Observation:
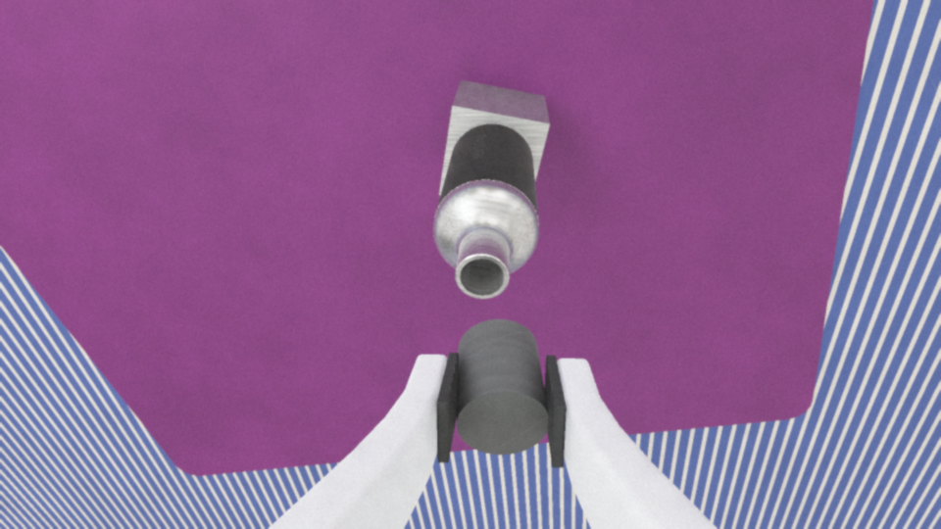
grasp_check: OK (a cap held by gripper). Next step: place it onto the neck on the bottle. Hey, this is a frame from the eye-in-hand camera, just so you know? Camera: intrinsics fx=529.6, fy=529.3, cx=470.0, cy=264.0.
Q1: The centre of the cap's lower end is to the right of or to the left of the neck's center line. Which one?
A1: Right

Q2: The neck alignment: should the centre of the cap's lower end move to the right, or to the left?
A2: Left

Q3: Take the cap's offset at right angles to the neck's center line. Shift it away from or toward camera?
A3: Toward

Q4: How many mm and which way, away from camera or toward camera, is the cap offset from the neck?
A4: 3.6 mm away from the camera.

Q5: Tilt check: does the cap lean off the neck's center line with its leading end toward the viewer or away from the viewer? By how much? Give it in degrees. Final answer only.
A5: 0°

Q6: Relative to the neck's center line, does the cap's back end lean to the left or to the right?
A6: Right

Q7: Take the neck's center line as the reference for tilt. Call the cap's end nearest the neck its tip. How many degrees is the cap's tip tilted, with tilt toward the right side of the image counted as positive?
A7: -4°

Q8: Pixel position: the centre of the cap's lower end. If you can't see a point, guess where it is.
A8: (497, 349)

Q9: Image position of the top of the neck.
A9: (482, 277)

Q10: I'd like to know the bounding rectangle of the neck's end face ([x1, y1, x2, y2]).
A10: [455, 254, 509, 299]

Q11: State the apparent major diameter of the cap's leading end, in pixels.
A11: 78 px

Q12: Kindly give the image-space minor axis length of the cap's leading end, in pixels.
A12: 59 px

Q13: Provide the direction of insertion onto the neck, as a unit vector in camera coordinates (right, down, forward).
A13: [0.07, -0.53, 0.84]

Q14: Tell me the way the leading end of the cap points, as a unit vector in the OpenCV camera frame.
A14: [-0.01, -0.54, 0.84]

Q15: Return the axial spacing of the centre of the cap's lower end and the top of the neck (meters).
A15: 0.0272 m

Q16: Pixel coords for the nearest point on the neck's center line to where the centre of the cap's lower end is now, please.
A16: (476, 337)

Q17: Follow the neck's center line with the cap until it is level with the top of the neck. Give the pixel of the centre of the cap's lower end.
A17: (499, 288)
